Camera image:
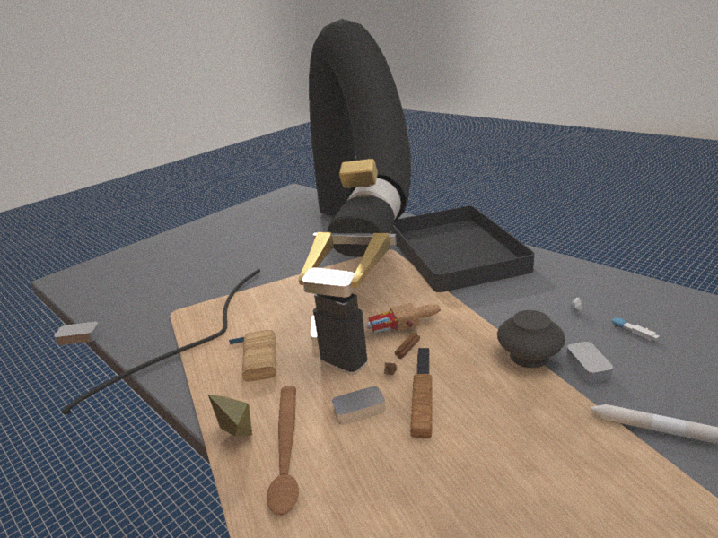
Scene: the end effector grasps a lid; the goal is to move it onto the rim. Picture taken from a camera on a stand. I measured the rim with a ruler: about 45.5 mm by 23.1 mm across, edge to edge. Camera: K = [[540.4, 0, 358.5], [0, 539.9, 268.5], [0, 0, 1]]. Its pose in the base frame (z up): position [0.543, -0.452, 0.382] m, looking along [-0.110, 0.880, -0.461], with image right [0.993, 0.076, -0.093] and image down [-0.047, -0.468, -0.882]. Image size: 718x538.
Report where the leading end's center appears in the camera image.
(329, 288)
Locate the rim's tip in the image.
(335, 295)
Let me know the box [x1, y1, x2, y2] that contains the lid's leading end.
[302, 278, 356, 298]
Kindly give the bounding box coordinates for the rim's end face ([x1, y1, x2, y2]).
[312, 285, 358, 305]
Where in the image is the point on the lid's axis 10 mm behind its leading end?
(329, 279)
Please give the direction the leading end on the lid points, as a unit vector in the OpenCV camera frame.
[0.04, 0.87, 0.50]
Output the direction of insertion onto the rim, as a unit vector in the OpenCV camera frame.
[0.09, 0.88, 0.46]
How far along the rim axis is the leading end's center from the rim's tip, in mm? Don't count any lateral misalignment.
19.0 mm
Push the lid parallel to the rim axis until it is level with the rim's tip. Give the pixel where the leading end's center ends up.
(331, 303)
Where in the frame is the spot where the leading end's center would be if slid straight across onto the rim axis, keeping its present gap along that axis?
(333, 279)
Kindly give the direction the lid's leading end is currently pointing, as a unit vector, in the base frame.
[-0.05, 0.04, -1.00]
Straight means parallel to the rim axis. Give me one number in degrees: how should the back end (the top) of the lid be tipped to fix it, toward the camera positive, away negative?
-2.5°
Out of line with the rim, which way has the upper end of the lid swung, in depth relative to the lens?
Toward the lens
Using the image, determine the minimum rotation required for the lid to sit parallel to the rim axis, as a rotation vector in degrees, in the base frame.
[-2, -3, 0]
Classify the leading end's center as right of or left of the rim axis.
Left
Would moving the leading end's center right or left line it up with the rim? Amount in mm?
Right, 4.8 mm
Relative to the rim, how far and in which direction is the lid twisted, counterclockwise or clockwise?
It's twisted 21.4° counterclockwise.
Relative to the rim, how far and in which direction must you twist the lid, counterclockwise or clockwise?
Twist it 21.4° clockwise.
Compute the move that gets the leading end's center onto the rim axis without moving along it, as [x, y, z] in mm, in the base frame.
[1.5, 17.7, 0.0]
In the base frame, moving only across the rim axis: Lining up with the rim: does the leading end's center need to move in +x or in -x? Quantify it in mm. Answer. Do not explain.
+x, 1.5 mm
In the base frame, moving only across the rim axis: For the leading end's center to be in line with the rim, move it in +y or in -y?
+y
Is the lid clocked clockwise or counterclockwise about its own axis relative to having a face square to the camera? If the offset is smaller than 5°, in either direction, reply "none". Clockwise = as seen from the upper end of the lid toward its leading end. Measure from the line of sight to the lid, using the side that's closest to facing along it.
Clockwise
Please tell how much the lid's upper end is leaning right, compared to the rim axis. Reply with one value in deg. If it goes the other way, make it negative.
2.5
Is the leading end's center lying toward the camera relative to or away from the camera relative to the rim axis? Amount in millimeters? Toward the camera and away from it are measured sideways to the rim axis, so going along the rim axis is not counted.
Toward, 17.1 mm
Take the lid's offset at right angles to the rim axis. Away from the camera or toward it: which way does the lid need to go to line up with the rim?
away
